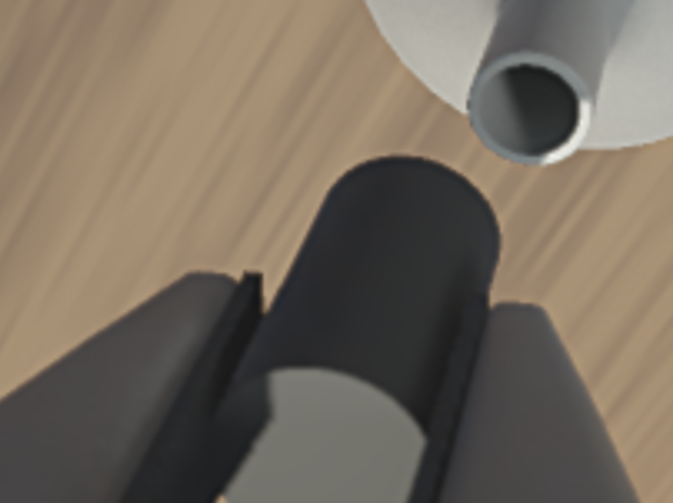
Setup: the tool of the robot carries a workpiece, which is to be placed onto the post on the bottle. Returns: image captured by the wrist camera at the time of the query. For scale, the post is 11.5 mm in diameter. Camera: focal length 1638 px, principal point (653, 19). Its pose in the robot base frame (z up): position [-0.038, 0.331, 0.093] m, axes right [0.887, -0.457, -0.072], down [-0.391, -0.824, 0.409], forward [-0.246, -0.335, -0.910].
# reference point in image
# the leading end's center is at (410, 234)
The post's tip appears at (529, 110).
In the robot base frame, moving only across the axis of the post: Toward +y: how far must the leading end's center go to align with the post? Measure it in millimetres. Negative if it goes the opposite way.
+2
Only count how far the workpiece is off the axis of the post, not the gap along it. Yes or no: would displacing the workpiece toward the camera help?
Yes
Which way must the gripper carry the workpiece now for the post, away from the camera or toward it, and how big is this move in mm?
Toward the camera, 9 mm.
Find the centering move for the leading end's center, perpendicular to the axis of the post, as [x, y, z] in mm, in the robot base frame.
[11.0, 1.7, 0.0]
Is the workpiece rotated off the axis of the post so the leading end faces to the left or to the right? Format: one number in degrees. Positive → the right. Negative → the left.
0
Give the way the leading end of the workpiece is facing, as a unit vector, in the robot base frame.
[0.00, 0.00, -1.00]
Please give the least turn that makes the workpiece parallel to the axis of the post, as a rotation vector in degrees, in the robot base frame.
[0, 0, 0]
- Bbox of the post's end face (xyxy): [467, 53, 592, 166]
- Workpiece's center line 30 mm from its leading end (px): (319, 462)
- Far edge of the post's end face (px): (510, 162)
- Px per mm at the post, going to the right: 11.1
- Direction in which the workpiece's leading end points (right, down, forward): [0.07, -0.41, 0.91]
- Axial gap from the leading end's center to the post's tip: 11 mm
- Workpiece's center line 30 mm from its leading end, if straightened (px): (321, 462)
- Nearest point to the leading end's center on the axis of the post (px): (510, 172)
